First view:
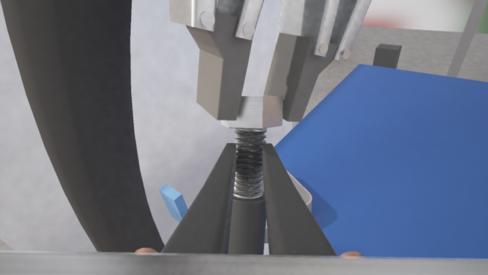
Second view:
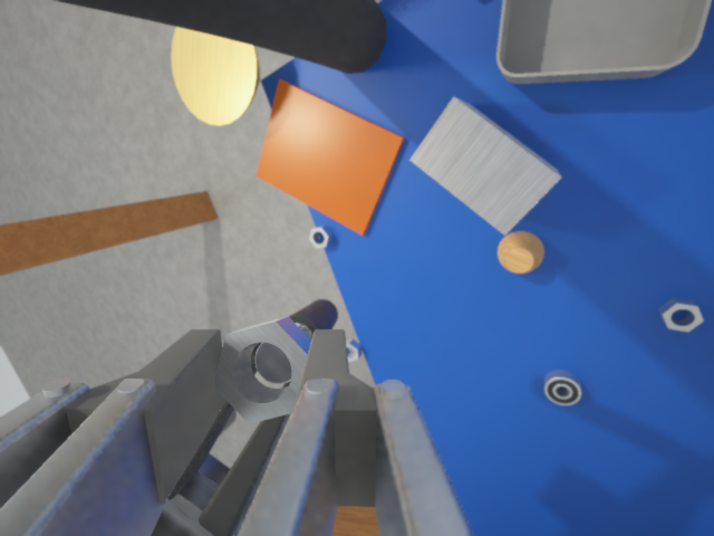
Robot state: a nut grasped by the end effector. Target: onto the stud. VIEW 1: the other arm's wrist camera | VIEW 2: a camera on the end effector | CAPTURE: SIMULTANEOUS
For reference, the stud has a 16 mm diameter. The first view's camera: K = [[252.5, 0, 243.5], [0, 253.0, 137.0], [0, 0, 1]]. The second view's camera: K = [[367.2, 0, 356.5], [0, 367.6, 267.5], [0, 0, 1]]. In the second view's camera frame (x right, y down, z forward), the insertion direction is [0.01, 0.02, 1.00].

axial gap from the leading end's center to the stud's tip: 1.1 mm
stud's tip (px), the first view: (251, 127)
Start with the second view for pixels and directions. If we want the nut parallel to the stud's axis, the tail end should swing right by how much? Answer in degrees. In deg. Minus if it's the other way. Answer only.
4.2
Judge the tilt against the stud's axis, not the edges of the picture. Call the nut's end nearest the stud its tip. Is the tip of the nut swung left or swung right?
It's swung right.
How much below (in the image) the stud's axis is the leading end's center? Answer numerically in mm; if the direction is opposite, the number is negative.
0.2
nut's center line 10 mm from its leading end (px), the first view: (250, 103)
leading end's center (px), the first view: (250, 125)
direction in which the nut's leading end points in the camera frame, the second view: [0.08, 0.03, 1.00]
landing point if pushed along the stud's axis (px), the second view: (277, 360)
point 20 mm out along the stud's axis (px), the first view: (253, 84)
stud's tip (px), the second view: (278, 360)
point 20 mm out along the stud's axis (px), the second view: (261, 377)
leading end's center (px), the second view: (276, 361)
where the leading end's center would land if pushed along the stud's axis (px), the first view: (250, 127)
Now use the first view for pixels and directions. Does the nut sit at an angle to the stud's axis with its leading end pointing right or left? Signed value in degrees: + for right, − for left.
3.7
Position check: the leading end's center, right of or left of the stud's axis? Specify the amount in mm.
0.1 mm left
